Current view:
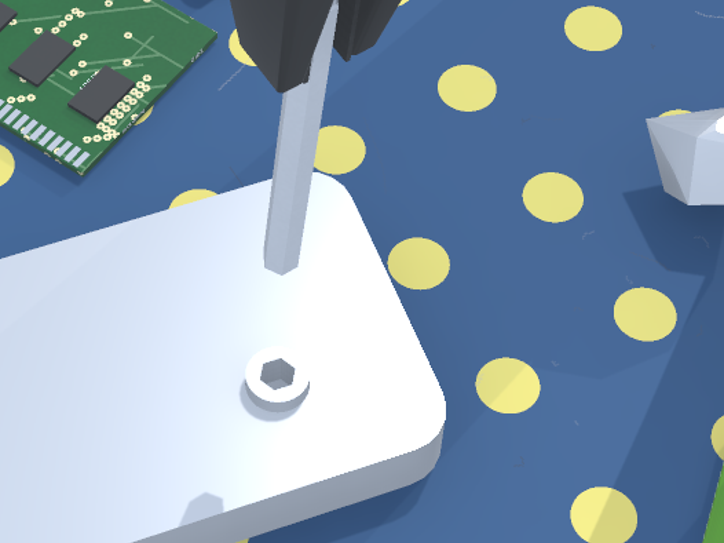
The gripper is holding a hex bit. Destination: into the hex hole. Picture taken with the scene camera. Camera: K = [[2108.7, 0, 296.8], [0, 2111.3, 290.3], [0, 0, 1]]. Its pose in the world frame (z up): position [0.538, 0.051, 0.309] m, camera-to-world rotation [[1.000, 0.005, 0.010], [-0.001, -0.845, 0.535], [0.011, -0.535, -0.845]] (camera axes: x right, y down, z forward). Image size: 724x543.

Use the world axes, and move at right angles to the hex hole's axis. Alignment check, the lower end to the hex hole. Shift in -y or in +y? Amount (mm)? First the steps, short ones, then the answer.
Move right ≈ -0.3 mm, along [1.00, 0.00, 0.00]
Move away from the camera ≈ 0.7 mm, along [0.00, 1.00, 0.00]
y: -0.3 × 0.0 + 0.7 × 1.0 = 0.7 mm
So: +y, 0.7 mm

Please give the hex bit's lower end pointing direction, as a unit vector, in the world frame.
[-0.07, 0.05, -1.00]

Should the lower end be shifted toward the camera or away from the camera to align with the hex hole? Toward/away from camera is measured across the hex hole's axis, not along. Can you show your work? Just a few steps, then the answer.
Lower end at [280, 260], hex hole at [277, 374]
Gap along the axis ≈ 34.5 mm
Pushed straight in, it lands at [279, 378]
Its miss has a component of 3.9 px toward the camera
Scale that way ≈ 5.39 px/mm
Offset = 3.9 / 5.39 = 0.7 mm
So: Away

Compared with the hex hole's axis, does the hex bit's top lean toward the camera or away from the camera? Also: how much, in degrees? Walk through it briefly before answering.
If it were straight, the hex bit would be seen about 33° from end-on
It's seen about 30° from end-on
Its top leans 33 - 30 = 3° toward the camera, so its lower end points away from the camera
So: Toward, 3 degrees

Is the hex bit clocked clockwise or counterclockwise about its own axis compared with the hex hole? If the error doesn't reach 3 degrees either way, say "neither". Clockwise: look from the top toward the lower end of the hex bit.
Counterclockwise

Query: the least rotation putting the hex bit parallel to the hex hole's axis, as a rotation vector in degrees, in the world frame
[-3, -4, 0]

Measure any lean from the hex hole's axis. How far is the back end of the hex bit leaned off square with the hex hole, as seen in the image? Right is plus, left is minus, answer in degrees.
4°

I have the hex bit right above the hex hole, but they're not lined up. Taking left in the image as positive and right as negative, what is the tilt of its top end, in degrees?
-4°
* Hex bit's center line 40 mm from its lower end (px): [302, 106]
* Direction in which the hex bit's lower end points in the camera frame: [-0.08, 0.49, 0.87]
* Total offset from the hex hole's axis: 0.8 mm
